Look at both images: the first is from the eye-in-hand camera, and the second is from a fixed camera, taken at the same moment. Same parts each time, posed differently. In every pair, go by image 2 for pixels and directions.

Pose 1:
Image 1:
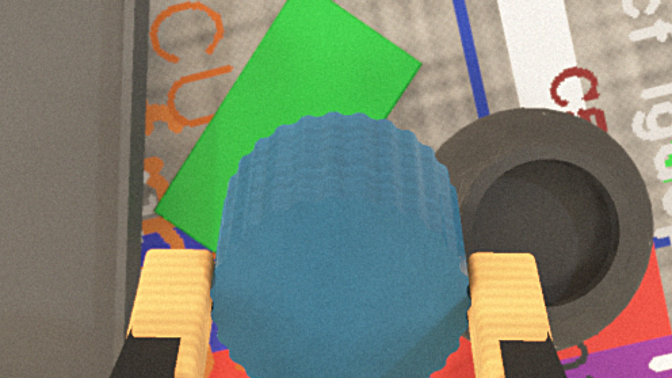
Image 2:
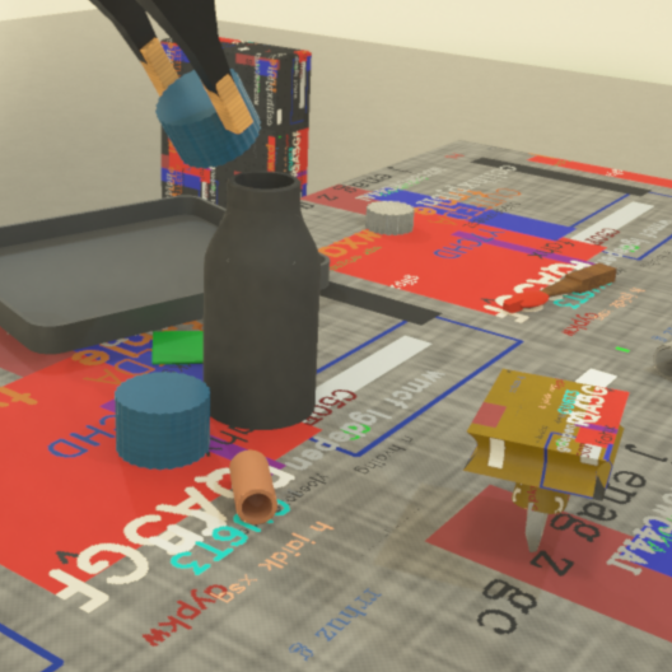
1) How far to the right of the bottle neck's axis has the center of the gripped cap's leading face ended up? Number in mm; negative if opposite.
-19.1
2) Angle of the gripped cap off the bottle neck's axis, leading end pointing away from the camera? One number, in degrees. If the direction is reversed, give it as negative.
24

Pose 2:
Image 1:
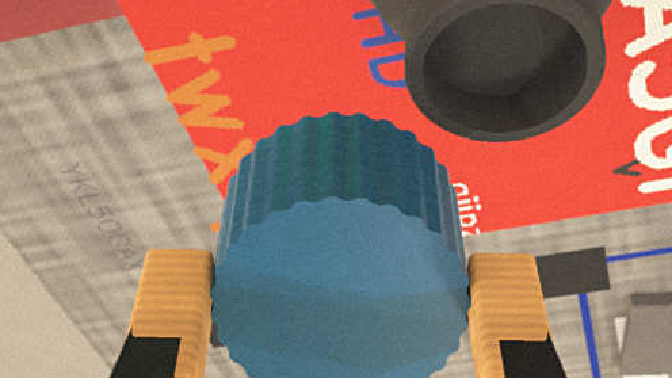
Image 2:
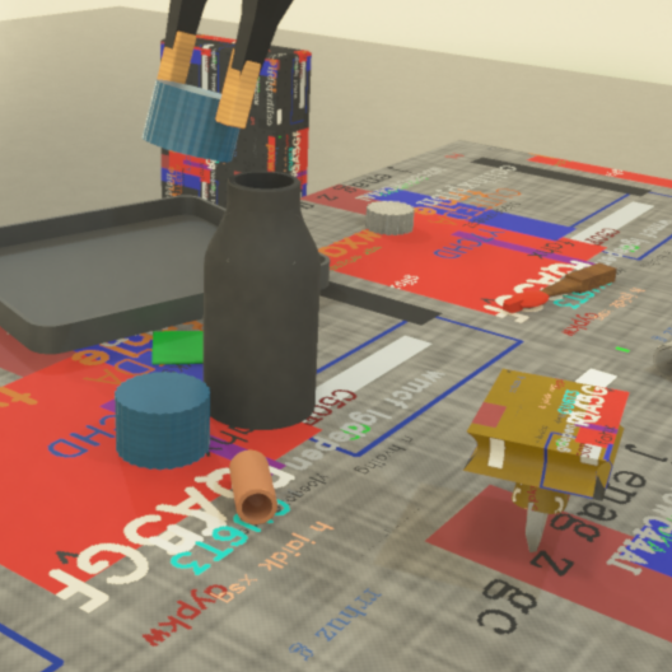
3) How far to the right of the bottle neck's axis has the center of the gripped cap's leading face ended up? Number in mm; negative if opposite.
-32.2
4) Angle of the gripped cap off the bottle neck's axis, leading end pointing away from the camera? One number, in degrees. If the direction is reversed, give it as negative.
-8

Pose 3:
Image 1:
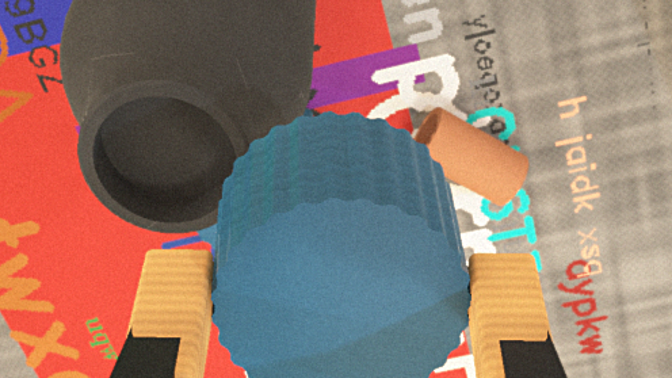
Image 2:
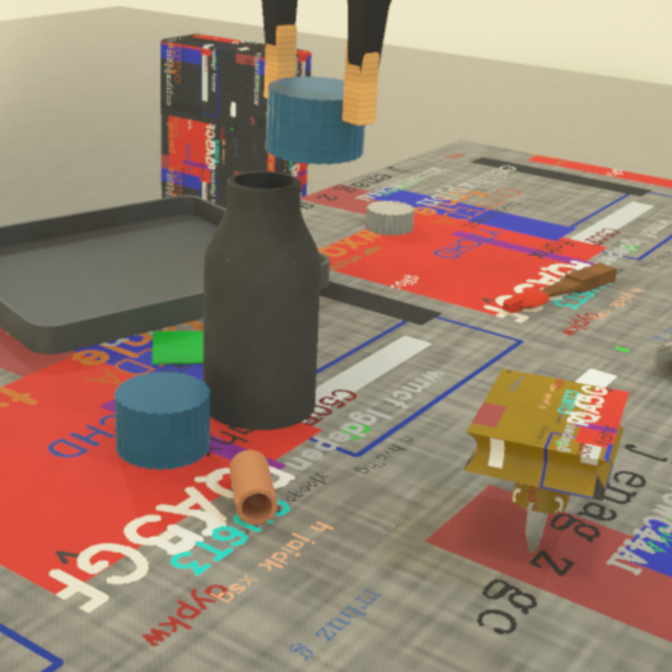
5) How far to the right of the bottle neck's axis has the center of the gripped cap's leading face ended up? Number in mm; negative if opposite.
19.7
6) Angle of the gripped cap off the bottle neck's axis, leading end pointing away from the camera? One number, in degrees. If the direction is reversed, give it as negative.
2

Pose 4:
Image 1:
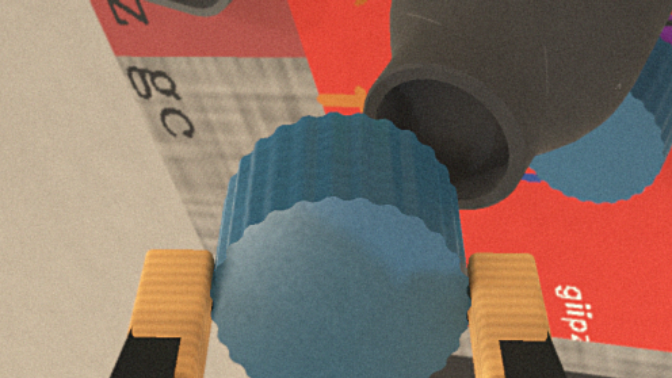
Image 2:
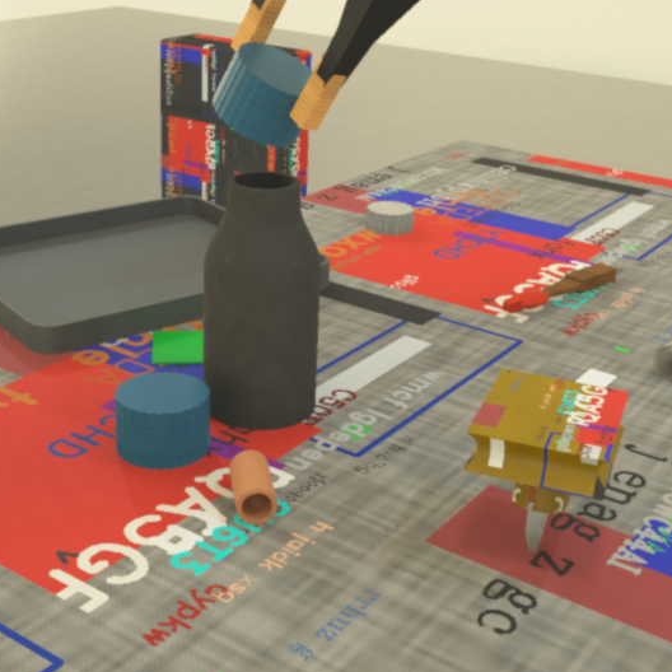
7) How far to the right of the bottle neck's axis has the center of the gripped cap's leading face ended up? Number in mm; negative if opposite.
-4.3
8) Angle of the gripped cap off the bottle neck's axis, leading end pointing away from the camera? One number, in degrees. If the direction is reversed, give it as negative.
15

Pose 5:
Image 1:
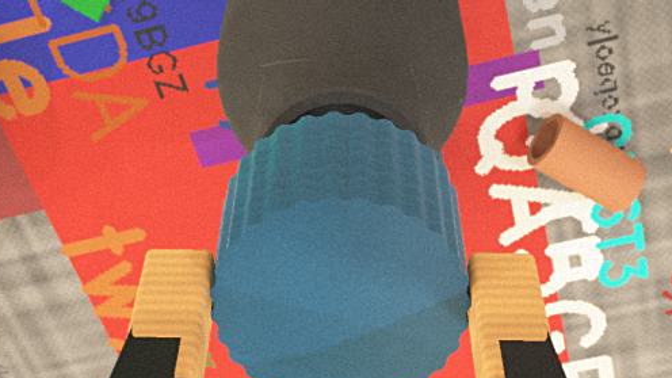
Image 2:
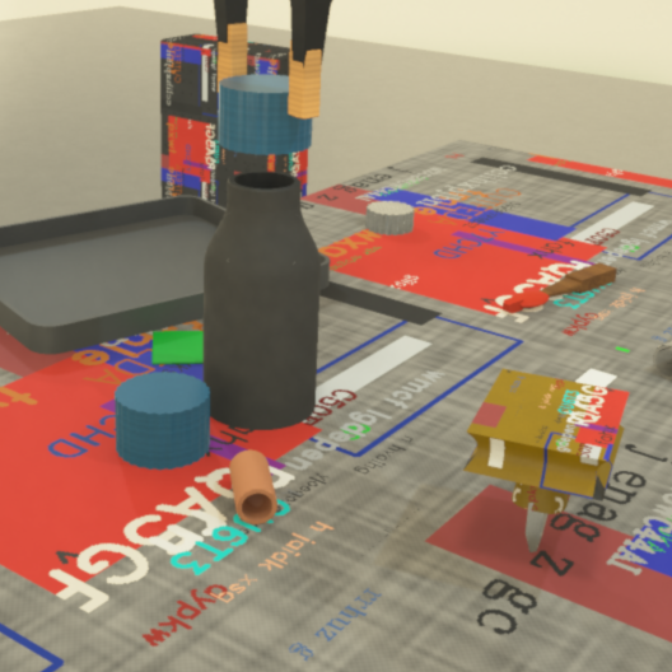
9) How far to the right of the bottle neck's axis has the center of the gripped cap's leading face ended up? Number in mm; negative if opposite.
0.0
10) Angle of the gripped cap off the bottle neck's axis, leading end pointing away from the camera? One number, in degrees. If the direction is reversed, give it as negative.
0
